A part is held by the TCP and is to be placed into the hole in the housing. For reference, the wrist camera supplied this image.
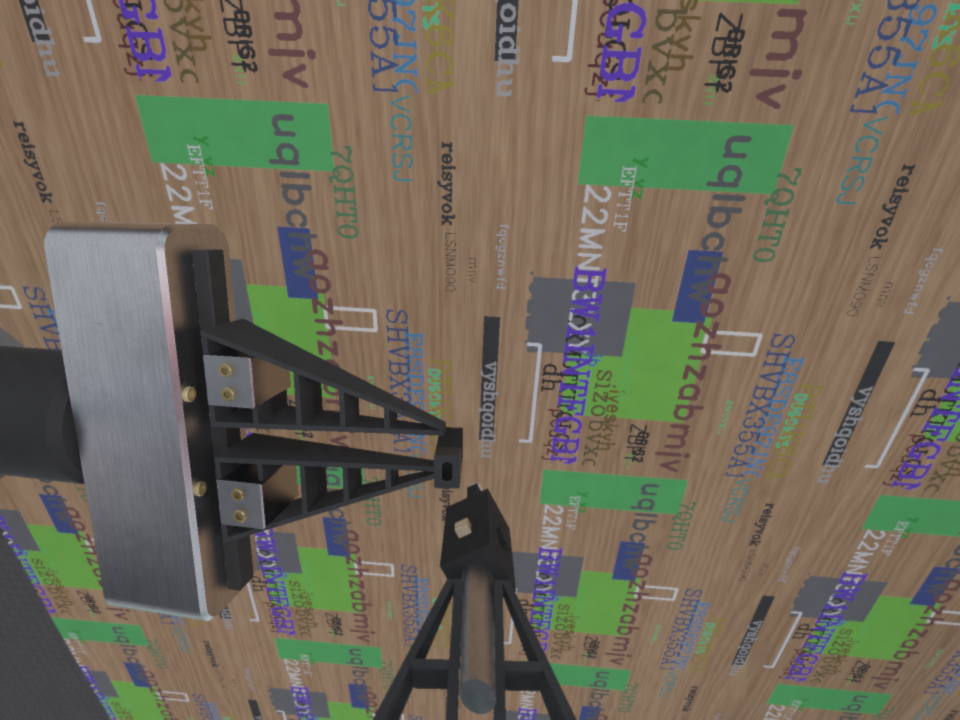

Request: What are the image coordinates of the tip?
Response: (478, 489)

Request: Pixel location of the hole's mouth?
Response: (447, 471)

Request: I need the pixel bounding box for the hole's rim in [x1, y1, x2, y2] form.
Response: [442, 462, 452, 481]

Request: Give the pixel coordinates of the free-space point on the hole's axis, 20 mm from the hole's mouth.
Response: (442, 504)

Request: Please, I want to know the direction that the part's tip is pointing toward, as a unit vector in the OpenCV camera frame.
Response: [0.00, -0.24, 0.97]

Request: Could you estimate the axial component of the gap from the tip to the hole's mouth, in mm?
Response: 4 mm

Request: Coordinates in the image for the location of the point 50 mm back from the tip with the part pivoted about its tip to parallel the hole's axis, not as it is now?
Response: (475, 601)

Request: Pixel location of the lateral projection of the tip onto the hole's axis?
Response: (446, 478)

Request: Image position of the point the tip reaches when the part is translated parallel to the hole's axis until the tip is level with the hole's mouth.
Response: (478, 482)

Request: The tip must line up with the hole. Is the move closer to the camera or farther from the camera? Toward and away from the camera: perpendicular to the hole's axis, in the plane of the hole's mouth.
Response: closer

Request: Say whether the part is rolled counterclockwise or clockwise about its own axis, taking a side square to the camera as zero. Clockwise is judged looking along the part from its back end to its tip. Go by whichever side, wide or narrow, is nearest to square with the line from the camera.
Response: counterclockwise

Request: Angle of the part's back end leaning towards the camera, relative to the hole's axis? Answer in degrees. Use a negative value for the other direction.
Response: 0.4

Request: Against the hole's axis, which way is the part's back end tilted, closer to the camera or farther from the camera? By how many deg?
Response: closer, 0.4°

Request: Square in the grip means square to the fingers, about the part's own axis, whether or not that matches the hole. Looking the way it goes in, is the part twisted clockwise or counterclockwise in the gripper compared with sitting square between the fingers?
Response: It's twisted counterclockwise in the gripper.

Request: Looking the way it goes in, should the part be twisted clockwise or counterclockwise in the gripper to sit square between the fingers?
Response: It should be twisted clockwise in the gripper.

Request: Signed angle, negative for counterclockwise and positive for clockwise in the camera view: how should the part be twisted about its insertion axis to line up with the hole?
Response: 27.6°

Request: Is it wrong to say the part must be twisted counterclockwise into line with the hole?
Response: Yes
